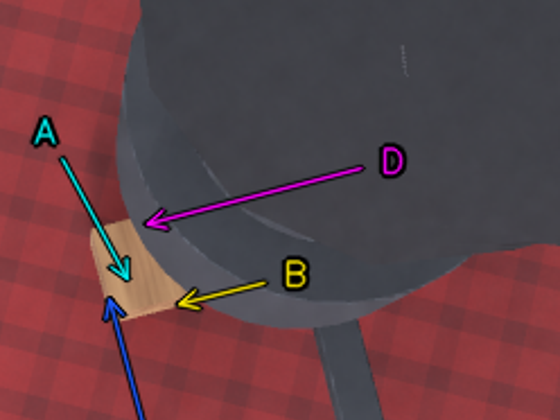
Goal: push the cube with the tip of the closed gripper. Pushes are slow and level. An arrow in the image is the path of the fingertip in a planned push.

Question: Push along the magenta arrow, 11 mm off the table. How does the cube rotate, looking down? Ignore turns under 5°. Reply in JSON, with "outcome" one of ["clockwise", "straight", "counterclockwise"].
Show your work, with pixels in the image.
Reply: The push goes from [361, 168] to [147, 224].
In the image, it goes mostly left.
The center of mass is at [143, 266].
The push's line passes above the center of mass.
Pushing left, above the center of mass, turns it counterclockwise.
Answer: {"outcome": "counterclockwise"}
